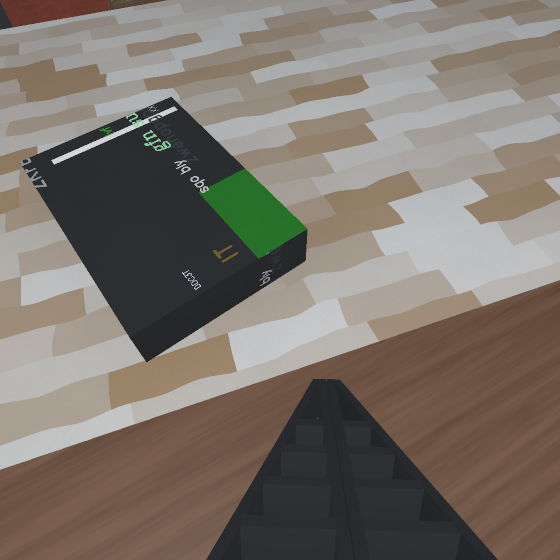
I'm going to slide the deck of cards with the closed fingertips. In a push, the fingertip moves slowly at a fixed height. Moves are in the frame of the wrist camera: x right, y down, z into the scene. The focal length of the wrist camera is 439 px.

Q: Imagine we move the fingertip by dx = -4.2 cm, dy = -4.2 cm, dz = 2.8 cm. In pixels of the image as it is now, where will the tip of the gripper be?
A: (194, 254)

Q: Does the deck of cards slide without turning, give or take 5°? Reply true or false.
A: true
